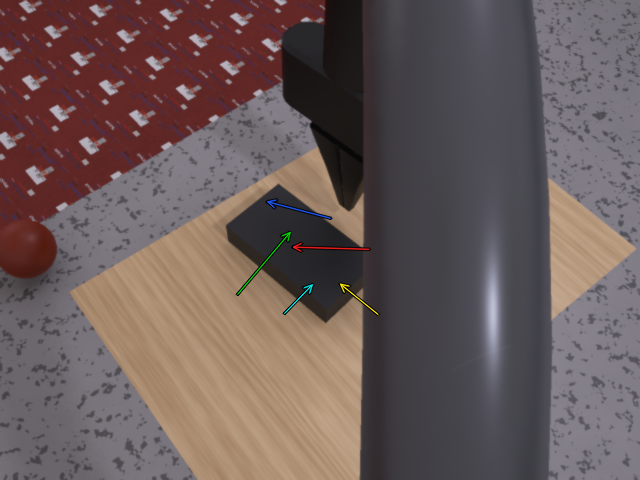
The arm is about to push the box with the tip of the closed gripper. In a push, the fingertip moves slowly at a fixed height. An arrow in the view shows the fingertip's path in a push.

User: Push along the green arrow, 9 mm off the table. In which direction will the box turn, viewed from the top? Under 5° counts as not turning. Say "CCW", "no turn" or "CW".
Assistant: CW
